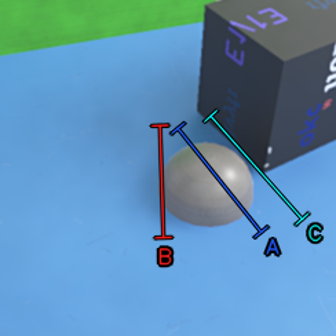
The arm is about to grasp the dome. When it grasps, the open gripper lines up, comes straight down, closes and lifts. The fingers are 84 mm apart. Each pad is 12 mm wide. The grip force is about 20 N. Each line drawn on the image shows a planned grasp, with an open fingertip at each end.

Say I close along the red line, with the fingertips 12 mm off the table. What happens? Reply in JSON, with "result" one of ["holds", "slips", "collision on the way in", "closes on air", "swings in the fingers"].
{"result": "slips"}
